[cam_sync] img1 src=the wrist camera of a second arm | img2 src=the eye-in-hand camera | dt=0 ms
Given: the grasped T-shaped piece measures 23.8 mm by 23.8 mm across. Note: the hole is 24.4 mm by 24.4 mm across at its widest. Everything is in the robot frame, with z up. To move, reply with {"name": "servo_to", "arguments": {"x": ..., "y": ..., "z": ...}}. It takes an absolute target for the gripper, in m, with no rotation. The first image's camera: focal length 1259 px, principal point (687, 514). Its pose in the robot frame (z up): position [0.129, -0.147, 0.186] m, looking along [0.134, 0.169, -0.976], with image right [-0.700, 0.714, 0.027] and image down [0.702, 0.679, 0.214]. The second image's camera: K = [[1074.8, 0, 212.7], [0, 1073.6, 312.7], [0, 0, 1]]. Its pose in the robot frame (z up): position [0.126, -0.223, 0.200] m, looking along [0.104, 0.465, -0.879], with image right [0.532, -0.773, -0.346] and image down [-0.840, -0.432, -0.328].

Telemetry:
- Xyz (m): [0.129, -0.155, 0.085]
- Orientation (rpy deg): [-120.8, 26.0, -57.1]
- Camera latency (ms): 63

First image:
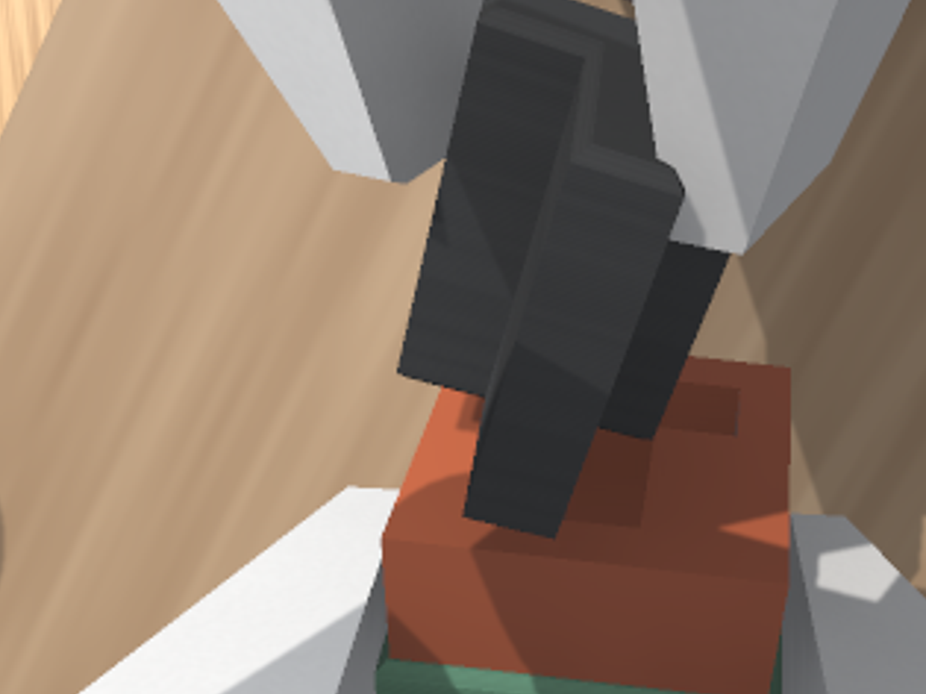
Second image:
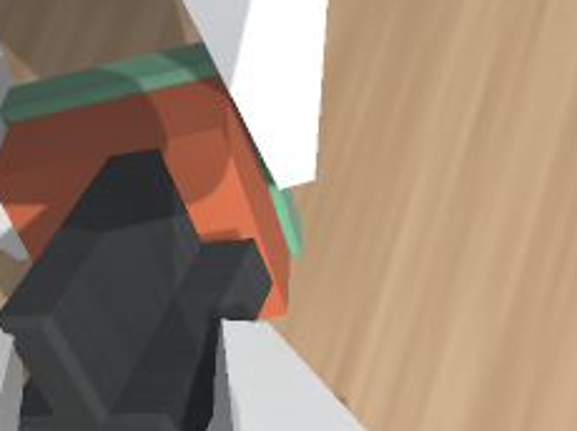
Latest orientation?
[-120.8, 26.0, -57.1]
